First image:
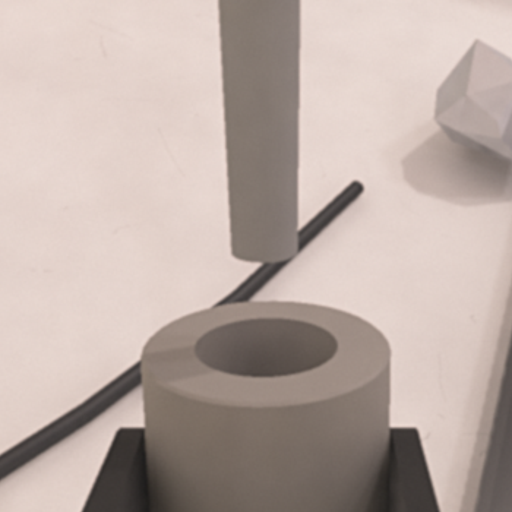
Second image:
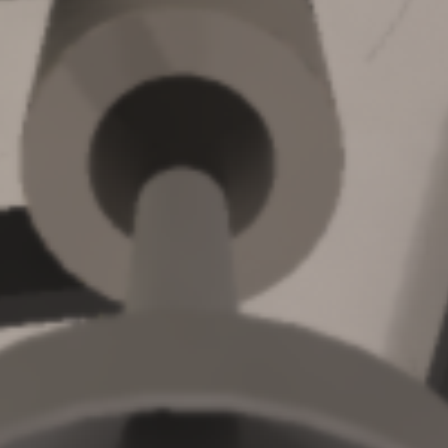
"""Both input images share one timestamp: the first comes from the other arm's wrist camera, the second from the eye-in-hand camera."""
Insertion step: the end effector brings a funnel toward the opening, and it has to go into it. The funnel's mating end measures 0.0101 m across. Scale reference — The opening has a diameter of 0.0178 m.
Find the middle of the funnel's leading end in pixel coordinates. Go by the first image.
[264, 251]

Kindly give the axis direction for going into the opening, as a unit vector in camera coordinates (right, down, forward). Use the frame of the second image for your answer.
[0.00, -0.43, 0.90]

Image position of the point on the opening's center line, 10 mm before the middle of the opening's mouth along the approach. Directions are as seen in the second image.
[181, 202]

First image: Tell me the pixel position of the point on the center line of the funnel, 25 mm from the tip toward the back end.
[260, 44]

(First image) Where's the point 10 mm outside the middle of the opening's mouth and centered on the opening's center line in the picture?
[264, 269]

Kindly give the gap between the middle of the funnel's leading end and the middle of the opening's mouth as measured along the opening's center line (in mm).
12.3 mm

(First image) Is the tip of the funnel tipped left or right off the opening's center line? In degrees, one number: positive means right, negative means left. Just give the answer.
0.0

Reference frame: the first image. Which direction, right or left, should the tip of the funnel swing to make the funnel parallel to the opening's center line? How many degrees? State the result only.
0.0°

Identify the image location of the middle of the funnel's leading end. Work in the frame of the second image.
[181, 211]

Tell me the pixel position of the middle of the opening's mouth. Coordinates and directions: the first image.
[266, 345]

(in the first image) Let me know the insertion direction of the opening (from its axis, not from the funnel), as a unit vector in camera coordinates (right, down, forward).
[0.01, 0.96, 0.27]

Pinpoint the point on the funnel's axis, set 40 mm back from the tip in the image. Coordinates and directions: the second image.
[181, 409]

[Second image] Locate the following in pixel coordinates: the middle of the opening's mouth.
[181, 165]

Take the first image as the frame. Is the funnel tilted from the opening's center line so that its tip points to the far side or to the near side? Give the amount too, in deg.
0.0°

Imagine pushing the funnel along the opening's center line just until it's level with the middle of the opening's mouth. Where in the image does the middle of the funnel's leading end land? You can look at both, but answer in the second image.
[181, 165]

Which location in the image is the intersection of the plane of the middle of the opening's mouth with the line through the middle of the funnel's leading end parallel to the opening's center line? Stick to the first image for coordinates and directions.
[266, 345]
